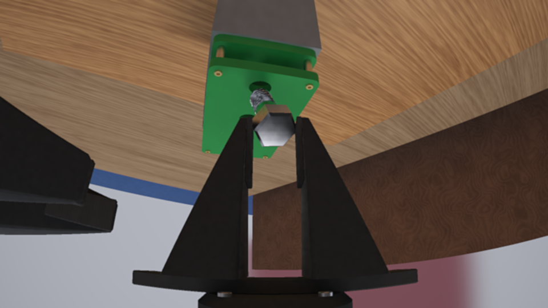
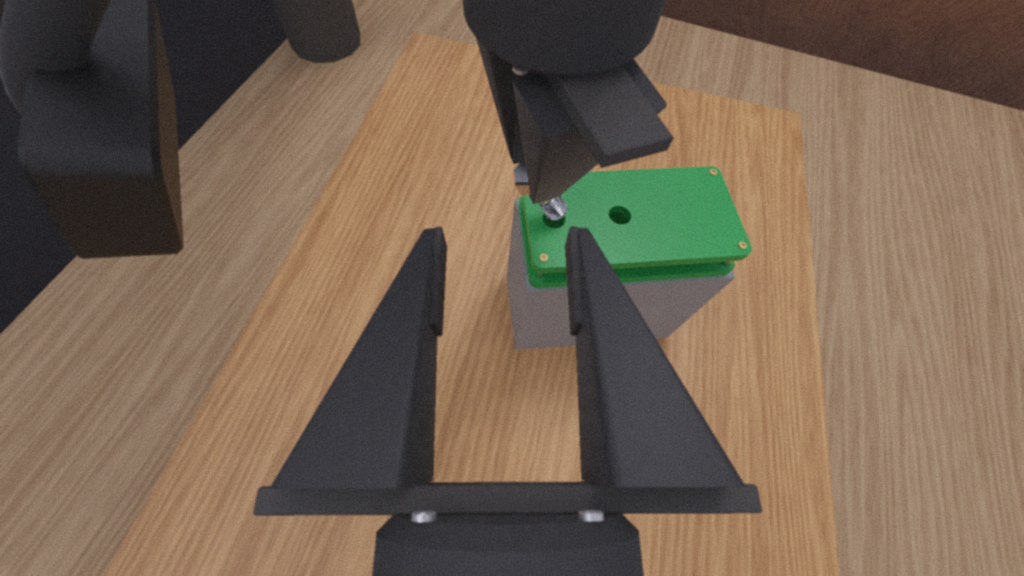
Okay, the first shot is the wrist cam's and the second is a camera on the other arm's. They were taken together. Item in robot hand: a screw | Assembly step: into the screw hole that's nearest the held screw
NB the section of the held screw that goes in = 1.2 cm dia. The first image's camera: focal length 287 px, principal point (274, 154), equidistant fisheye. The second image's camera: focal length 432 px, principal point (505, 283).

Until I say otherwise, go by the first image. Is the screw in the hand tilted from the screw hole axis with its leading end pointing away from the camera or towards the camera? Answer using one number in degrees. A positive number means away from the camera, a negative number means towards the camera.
28
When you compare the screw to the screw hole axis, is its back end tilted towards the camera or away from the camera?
Towards
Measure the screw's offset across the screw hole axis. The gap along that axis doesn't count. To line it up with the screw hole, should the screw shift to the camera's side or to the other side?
the camera's side
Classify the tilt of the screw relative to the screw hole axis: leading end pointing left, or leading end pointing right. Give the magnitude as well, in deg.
14° left
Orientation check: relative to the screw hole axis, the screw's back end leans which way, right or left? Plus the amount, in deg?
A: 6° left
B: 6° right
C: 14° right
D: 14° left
C
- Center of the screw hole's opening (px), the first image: (260, 87)
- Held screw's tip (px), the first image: (260, 97)
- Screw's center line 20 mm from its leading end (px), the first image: (269, 115)
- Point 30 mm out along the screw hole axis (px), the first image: (259, 135)
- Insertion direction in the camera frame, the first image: [0.00, -0.92, 0.38]
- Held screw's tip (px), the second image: (557, 211)
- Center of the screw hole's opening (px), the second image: (554, 218)
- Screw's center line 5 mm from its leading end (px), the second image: (553, 206)
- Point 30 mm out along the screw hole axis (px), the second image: (563, 182)
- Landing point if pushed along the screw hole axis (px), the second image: (555, 218)
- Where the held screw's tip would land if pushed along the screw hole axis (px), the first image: (260, 88)
